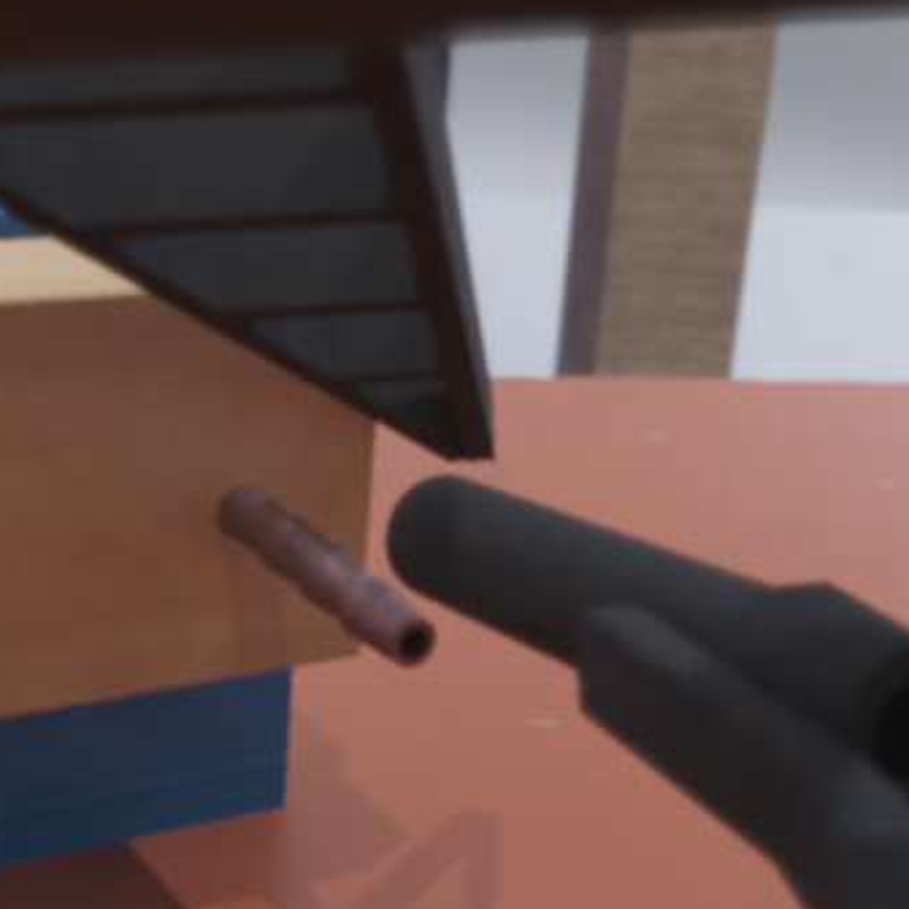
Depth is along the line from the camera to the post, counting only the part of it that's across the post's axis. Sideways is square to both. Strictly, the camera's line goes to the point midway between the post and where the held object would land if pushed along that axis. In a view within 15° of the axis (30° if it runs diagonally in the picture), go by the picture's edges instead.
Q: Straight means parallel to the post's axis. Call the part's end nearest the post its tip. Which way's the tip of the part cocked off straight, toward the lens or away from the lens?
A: Away
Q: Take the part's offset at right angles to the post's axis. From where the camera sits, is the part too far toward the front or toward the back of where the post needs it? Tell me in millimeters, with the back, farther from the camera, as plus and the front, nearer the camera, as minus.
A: -4.3 mm
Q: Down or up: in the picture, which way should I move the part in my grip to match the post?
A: down
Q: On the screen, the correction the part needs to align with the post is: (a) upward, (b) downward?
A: (b) downward
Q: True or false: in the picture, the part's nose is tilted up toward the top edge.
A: False
